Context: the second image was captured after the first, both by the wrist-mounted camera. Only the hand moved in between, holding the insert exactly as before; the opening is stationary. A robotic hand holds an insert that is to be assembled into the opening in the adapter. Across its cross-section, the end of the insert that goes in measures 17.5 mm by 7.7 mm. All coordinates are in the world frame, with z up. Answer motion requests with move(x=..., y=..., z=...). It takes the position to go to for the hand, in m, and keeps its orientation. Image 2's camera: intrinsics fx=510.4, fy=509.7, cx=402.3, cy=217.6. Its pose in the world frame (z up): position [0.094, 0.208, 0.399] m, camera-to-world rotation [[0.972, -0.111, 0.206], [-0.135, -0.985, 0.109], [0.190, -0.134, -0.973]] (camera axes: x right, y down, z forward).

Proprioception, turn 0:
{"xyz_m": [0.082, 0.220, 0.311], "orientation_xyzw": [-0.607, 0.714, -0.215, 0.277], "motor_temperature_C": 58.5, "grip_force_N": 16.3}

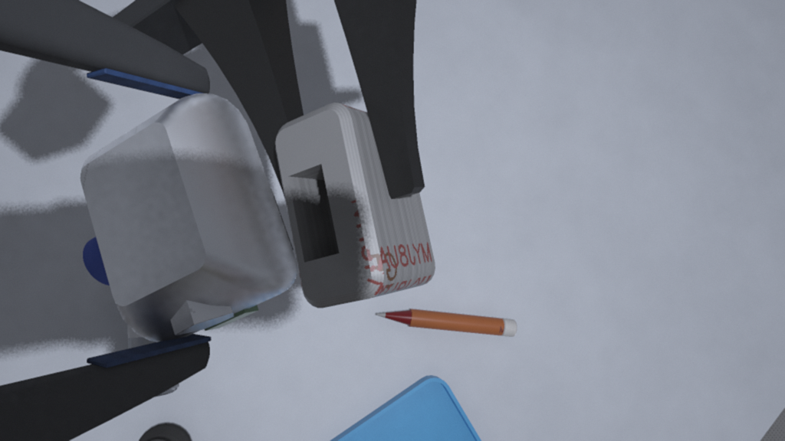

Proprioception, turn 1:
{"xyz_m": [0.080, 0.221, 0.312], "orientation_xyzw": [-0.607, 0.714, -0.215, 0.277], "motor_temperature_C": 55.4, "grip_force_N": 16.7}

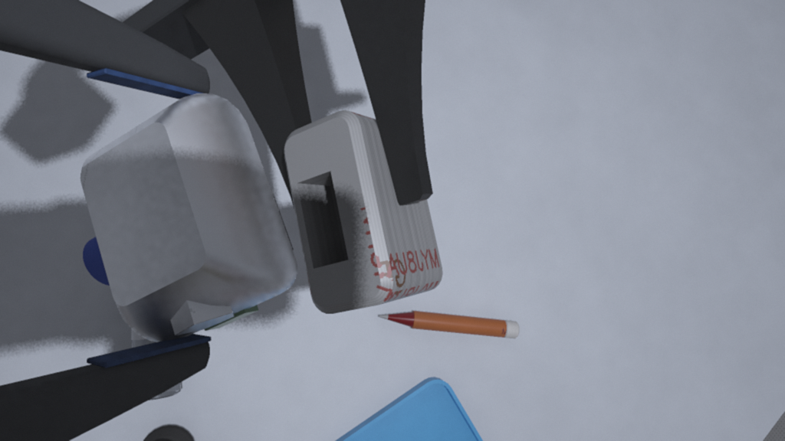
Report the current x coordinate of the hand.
0.080 m

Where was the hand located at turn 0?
[0.082, 0.220, 0.311]
